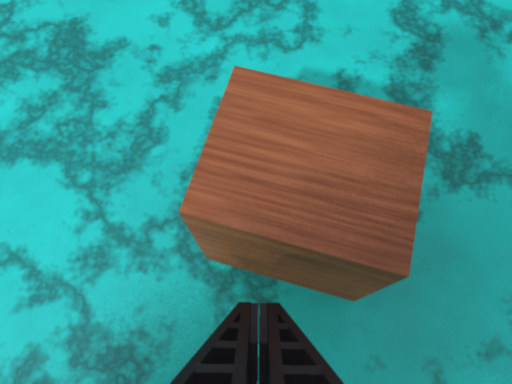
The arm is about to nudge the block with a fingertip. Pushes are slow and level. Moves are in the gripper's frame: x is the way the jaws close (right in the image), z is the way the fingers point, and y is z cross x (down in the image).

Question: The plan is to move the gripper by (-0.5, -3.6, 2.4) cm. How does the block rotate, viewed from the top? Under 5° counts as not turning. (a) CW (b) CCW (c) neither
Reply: a

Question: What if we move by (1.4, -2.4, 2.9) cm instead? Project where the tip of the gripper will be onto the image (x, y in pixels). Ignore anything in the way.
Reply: (299, 224)

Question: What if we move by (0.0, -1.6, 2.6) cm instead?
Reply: (259, 247)
